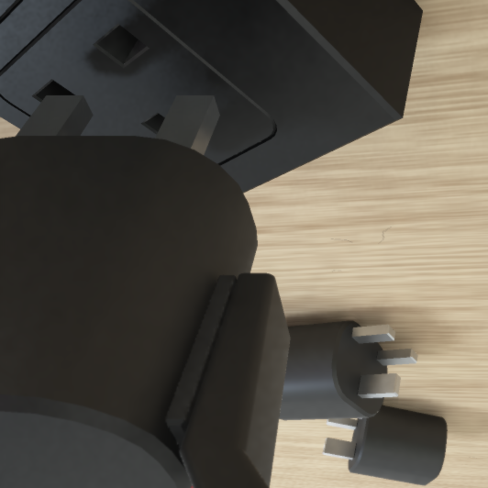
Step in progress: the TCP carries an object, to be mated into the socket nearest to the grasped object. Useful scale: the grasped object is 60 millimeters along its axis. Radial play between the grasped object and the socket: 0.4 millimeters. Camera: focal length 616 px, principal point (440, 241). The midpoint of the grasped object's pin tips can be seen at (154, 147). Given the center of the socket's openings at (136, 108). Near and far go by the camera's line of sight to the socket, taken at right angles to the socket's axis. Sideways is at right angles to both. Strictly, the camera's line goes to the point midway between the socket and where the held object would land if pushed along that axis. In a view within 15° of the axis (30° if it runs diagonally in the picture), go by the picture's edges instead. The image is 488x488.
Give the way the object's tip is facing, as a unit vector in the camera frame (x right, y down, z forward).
[0.00, -0.73, 0.68]

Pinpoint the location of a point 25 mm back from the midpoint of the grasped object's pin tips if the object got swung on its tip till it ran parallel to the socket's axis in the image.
(98, 262)

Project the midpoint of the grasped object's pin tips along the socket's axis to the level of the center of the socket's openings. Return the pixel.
(165, 125)

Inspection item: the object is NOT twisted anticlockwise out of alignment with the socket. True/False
True

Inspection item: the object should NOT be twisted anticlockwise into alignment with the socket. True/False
False

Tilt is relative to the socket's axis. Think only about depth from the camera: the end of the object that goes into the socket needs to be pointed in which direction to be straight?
Toward the camera

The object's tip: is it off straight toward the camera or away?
Away, by 10.3°.
